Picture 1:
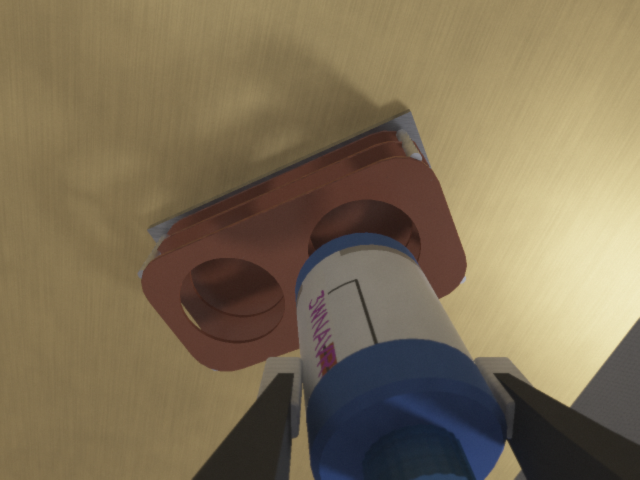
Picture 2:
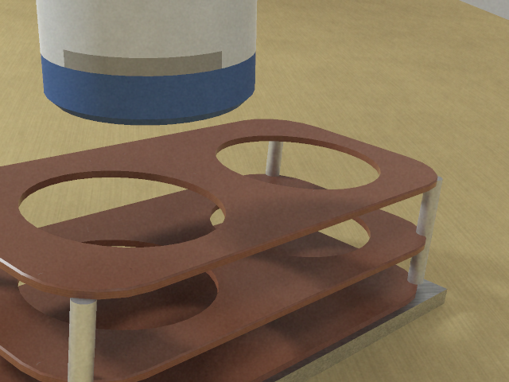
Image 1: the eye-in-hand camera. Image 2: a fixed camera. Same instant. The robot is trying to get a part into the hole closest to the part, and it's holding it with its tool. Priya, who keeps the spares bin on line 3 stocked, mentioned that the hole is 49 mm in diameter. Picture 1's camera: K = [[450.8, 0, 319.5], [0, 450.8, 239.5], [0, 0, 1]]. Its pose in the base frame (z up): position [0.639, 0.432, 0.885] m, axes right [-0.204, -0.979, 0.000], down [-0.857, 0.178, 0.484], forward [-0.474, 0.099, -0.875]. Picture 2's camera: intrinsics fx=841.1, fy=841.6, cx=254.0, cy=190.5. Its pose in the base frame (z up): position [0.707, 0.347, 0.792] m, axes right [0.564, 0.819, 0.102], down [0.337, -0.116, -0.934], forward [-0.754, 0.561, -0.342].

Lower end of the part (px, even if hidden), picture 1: (357, 286)
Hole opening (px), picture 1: (364, 251)
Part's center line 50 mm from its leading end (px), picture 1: (388, 384)
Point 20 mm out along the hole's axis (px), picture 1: (368, 277)
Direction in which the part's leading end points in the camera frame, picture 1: [-0.10, -0.46, 0.88]
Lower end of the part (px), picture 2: (151, 94)
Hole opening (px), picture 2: (124, 204)
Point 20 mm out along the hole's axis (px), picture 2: (128, 124)
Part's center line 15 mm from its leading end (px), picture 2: (149, 29)
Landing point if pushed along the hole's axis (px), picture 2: (144, 204)
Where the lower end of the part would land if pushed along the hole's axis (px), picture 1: (353, 250)
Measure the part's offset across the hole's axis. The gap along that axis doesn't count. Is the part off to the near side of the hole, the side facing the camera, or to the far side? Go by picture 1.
near
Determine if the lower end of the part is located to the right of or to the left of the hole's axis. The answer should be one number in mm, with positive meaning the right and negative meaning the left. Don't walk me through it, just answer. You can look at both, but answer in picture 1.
-4.6
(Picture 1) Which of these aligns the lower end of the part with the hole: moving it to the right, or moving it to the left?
Right
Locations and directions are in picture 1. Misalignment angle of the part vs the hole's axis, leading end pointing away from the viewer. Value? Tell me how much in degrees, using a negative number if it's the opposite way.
0
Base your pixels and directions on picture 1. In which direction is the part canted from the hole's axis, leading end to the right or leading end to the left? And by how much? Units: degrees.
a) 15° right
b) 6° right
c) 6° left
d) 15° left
c
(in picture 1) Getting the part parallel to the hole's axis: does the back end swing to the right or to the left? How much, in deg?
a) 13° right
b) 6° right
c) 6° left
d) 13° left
c
